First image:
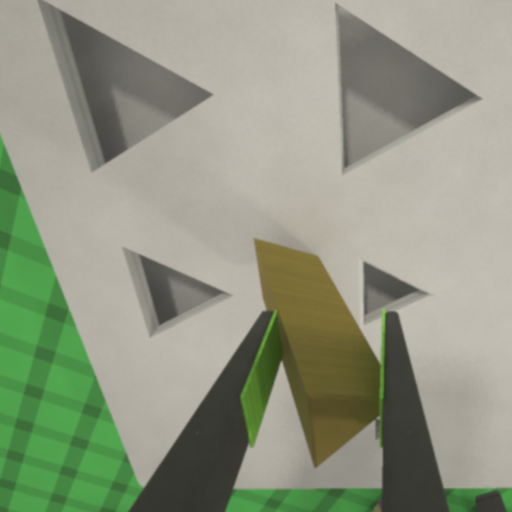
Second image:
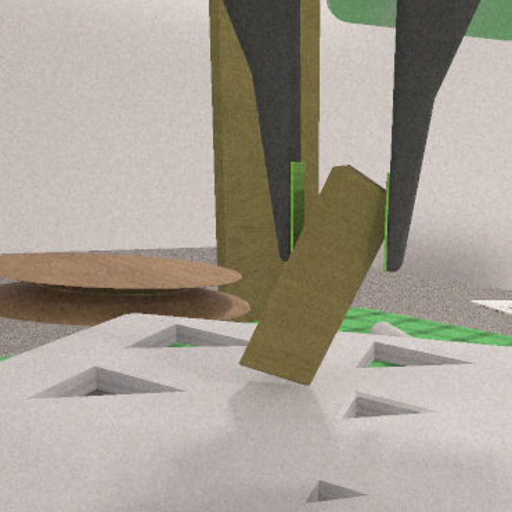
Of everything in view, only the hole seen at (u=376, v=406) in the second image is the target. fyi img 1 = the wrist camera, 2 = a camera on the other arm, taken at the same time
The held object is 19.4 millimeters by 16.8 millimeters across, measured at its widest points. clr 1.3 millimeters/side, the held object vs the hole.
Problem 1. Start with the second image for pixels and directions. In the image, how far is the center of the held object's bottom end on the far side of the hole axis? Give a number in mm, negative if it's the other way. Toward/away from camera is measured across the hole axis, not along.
19.7

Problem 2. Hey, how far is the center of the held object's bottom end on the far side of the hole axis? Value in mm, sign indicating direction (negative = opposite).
19.7

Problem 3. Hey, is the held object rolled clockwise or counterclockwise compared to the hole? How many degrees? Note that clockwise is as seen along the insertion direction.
0°

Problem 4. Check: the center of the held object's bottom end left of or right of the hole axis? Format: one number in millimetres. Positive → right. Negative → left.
-26.5

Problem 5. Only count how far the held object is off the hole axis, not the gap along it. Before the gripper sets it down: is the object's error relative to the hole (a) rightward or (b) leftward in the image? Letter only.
b

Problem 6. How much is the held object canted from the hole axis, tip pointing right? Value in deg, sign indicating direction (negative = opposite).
-24

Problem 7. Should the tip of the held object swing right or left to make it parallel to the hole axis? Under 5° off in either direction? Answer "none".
right
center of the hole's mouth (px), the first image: (385, 296)
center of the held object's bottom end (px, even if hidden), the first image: (278, 263)
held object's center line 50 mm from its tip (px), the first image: (334, 401)
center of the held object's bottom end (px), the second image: (269, 366)
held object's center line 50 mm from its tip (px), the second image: (353, 194)
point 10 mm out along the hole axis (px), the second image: (377, 367)
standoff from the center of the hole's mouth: 4.4 mm
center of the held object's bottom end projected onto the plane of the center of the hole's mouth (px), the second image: (269, 383)
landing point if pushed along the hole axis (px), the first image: (282, 255)

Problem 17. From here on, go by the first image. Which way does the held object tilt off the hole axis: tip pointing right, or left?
left

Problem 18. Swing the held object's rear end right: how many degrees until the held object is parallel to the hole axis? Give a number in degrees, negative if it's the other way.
-25
